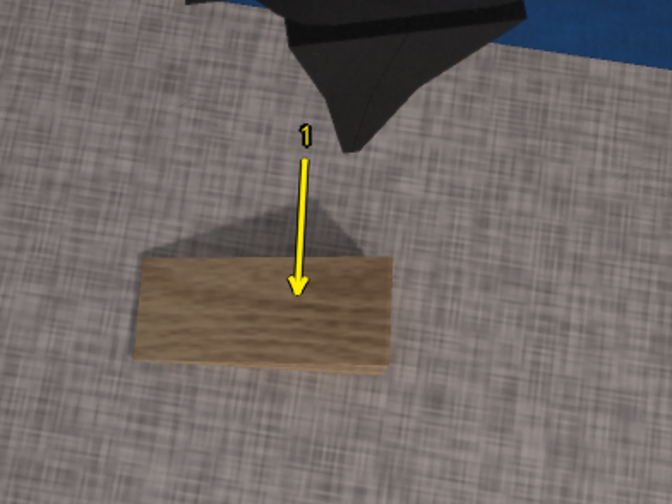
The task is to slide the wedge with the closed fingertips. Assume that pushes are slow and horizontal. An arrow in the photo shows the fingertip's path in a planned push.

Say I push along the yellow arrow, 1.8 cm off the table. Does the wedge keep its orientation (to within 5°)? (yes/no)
yes
